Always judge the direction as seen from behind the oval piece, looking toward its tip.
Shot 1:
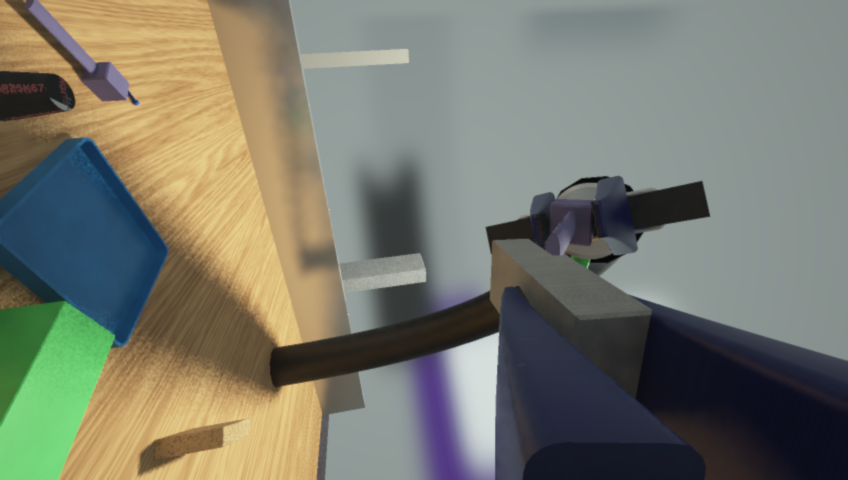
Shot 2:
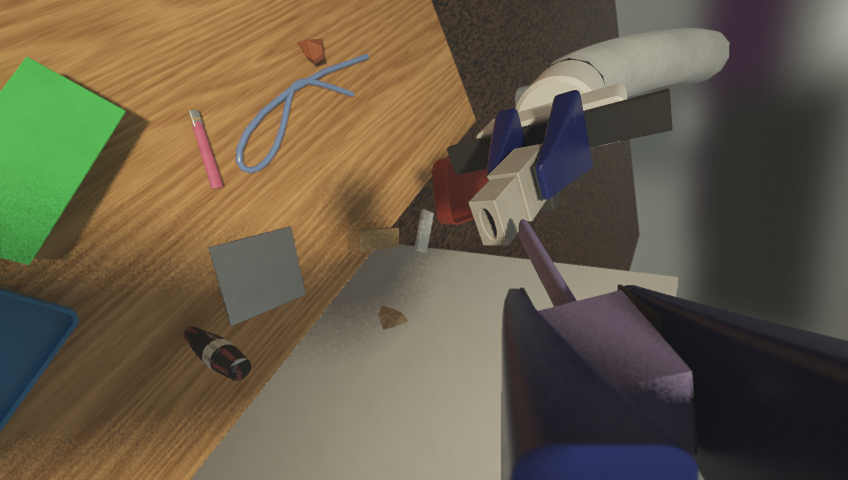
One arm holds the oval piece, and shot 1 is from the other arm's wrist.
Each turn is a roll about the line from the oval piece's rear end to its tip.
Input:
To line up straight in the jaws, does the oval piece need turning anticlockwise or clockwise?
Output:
Clockwise

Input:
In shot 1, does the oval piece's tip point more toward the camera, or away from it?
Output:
Toward

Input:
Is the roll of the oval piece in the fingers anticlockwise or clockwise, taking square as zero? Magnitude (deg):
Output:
16° anticlockwise
